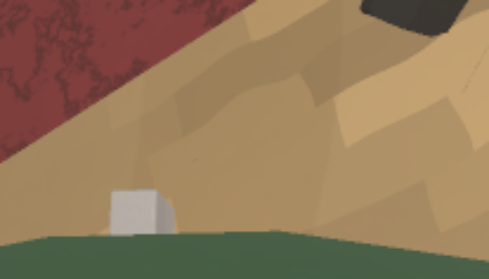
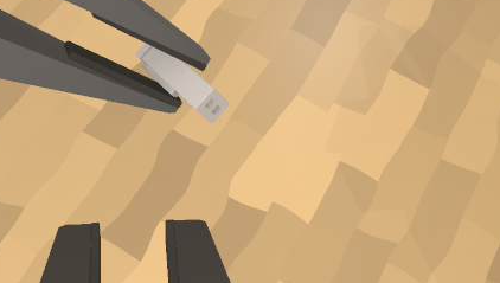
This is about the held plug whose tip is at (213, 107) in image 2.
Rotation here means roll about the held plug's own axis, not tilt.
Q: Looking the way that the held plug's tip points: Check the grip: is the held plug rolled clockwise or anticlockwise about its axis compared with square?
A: Anticlockwise

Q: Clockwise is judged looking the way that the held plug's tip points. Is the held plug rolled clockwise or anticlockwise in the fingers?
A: Anticlockwise
